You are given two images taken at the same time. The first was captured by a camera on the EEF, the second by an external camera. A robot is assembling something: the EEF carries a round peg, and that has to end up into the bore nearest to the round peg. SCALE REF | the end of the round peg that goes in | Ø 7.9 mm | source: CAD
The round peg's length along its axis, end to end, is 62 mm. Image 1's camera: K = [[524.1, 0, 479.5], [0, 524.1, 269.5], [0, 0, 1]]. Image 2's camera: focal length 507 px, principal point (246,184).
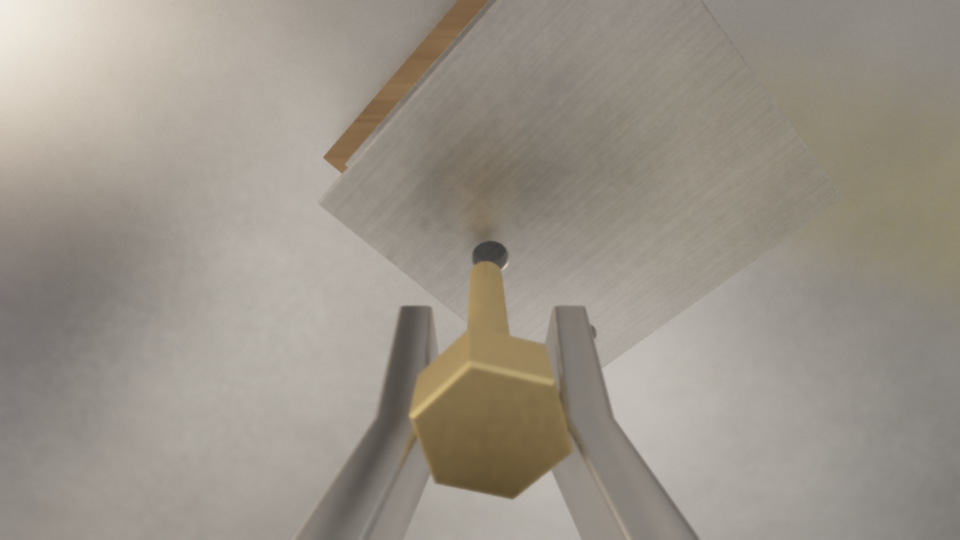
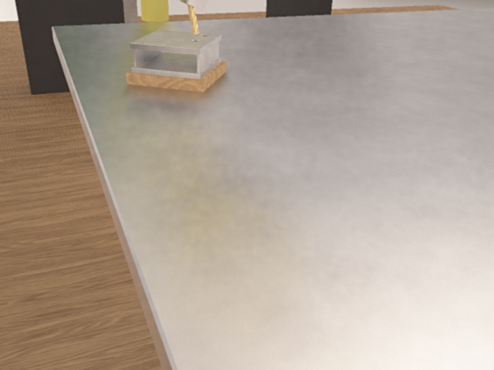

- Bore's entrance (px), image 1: (490,257)
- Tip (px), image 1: (485,276)
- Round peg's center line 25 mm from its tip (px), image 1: (487,318)
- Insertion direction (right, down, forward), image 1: [0.00, -0.49, 0.87]
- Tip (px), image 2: (195,33)
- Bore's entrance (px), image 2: (195,41)
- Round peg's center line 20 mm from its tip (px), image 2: (192,17)
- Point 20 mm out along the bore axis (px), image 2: (195,25)
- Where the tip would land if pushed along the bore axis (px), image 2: (196,41)
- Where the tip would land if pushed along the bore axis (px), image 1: (485,257)
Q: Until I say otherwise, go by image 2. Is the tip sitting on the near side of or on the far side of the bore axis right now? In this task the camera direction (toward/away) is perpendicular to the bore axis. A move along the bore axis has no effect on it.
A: Near side
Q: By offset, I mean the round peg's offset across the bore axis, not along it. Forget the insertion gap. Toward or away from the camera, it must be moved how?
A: Away from the camera
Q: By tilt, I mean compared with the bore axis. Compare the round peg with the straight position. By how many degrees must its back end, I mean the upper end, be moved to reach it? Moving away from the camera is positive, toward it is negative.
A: +5°
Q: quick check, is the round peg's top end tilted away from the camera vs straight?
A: no
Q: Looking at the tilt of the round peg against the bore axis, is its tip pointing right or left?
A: Right
